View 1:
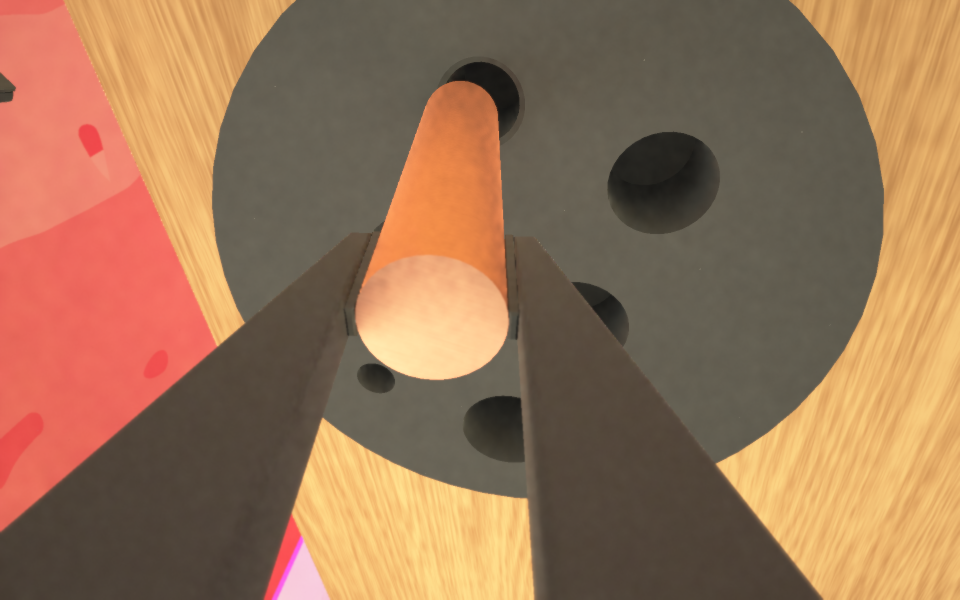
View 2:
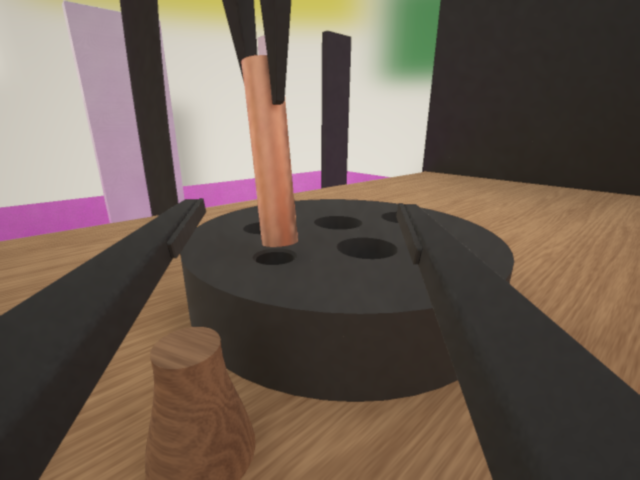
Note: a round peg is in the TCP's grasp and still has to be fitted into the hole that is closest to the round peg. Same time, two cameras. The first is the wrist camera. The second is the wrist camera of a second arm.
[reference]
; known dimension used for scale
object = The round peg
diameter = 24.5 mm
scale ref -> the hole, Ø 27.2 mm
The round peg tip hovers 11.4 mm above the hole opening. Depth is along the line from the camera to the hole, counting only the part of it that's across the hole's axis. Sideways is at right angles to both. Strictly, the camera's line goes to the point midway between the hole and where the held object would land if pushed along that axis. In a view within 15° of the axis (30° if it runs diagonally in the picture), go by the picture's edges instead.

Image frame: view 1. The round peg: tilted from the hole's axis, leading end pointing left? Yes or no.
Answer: Yes

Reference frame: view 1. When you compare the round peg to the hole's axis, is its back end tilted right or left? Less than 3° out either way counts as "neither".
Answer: Right

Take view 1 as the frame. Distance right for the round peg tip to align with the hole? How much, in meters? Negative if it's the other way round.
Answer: 0.0028

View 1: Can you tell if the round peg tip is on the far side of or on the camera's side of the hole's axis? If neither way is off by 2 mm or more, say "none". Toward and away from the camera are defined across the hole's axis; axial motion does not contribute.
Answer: Far side
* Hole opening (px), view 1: (479, 105)
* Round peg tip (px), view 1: (461, 119)
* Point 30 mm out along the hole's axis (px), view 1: (464, 130)
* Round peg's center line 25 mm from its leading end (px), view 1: (457, 144)
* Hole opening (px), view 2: (275, 256)
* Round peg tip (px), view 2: (280, 242)
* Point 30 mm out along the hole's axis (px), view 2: (273, 215)
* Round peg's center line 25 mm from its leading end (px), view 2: (276, 206)
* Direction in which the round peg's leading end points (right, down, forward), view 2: [0.07, 0.97, 0.23]
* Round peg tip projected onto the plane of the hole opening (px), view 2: (280, 257)
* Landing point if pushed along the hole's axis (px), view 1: (466, 110)
